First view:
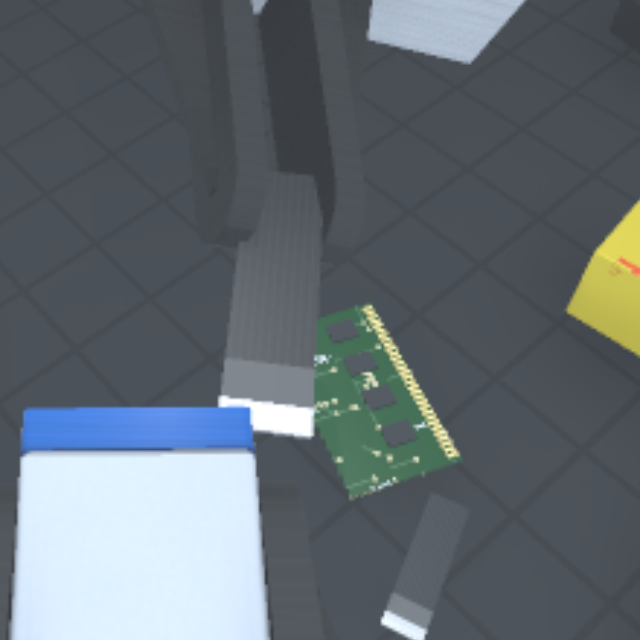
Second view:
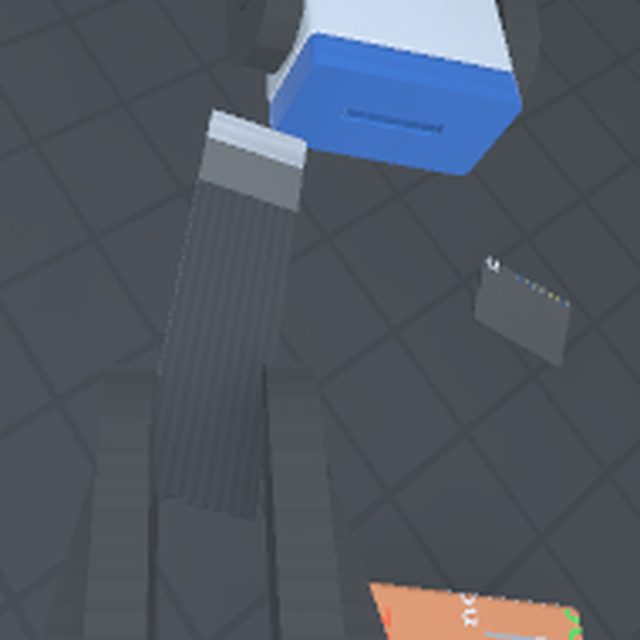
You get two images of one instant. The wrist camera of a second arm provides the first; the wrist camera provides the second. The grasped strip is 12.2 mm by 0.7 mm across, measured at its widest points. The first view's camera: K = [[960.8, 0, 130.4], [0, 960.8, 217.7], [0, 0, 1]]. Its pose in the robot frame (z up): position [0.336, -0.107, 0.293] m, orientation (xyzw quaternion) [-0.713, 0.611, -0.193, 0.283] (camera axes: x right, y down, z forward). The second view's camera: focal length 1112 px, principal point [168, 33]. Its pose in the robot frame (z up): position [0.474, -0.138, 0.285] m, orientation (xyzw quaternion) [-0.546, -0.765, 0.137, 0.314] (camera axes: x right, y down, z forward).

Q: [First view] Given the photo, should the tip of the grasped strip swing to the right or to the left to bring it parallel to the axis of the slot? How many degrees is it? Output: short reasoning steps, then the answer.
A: Tip at [264, 431]
30 mm back along its center line: [279, 248]
If it were straight, that would be at [246, 237]
The difference has a component of 32.8 px to the right
At about 6.81 px/mm, that's 32.8 / 6.81 = 4.8 mm
Its tail end leans asin(4.8 / 30) = 9° that way, so its tip points to the left
=> 9° right
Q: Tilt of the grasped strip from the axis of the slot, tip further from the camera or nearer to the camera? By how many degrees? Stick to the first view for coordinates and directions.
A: 5° nearer
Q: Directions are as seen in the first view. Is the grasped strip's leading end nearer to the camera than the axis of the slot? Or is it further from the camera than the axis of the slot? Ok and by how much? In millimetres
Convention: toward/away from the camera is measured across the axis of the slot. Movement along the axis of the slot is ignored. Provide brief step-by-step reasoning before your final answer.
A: The first view: tip at [264, 431], slot at [137, 432]
The second view: tip at [259, 127], slot at [394, 123]
Let g be the gap along the axis, d the offset away from the first view's camera, and s the offset to the right in the first view
s ≈ 16.1 mm
In the first view it looks 0.0 mm out along the axis: 0.93 g - 0.37 d + 0.03 s = 0.0
In the second view it looks -1.8 mm out along the axis: 0.8 g + 0.49 d - 0.33 s = -1.8
Solving: g = 1.4 mm, d = 4.9 mm
=> 4.9 mm further
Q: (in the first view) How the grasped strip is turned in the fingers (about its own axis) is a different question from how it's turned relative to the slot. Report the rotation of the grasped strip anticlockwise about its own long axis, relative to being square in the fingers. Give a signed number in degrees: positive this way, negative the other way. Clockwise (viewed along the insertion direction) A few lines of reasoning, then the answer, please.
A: Across its tip, its midline runs from [217, 425] to [311, 437]
Square in the fingers, that would run from [220, 418] to [307, 444]
So it's rolled about 19° clockwise
=> -19
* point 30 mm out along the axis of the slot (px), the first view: [135, 233]
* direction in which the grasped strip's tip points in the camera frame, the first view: [-0.16, 0.77, -0.62]
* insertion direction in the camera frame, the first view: [0.01, 0.83, -0.56]
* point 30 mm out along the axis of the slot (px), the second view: [431, 351]
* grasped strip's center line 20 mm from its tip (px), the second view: [234, 273]
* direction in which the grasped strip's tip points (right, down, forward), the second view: [0.19, -0.75, 0.63]
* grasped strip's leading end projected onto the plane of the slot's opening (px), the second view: [259, 117]
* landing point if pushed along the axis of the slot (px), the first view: [265, 442]
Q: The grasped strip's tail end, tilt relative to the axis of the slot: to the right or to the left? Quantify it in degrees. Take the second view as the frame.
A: 11° left
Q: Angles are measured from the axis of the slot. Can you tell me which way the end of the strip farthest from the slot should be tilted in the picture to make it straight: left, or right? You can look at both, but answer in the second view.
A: Right
